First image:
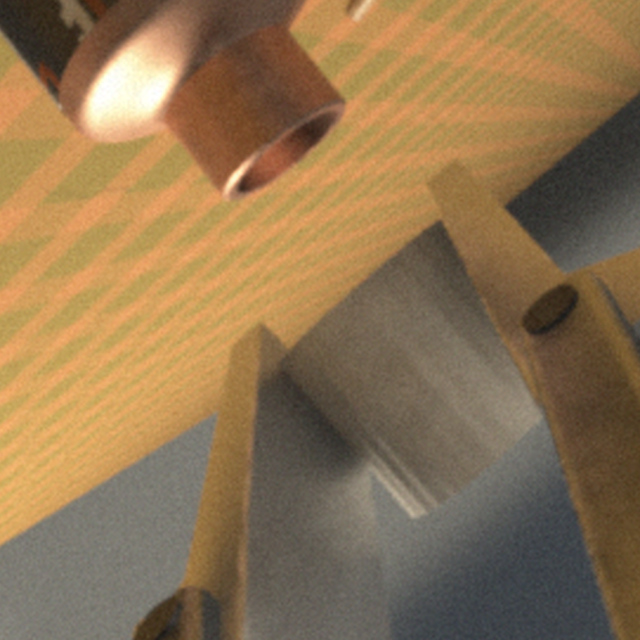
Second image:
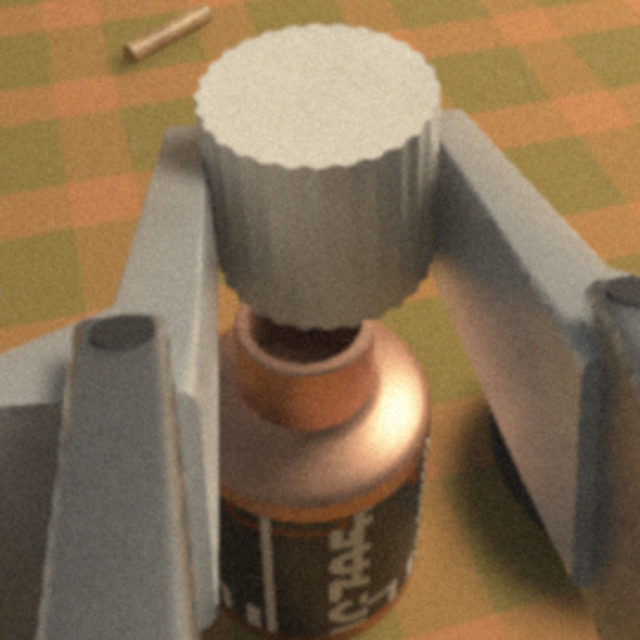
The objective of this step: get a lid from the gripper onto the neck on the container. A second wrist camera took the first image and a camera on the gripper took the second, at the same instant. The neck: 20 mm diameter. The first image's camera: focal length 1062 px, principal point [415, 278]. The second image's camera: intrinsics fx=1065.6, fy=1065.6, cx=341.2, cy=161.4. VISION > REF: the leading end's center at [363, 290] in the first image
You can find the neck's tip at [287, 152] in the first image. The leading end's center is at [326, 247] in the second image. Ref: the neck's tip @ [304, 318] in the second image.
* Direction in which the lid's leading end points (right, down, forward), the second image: [0.03, 0.77, 0.64]
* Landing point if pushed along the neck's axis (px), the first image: [260, 161]
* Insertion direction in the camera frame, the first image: [-0.63, -0.78, 0.05]
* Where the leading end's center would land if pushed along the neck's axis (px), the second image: [325, 352]
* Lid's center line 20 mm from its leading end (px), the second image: [319, 120]
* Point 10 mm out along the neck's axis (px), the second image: [304, 269]
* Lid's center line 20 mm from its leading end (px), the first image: [472, 413]

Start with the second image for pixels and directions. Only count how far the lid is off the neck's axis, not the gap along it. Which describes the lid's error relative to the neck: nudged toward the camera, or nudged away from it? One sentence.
It's nudged toward the camera.

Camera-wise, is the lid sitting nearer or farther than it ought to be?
nearer
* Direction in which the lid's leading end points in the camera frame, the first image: [-0.66, -0.75, 0.04]
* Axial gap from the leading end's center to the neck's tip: 20 mm
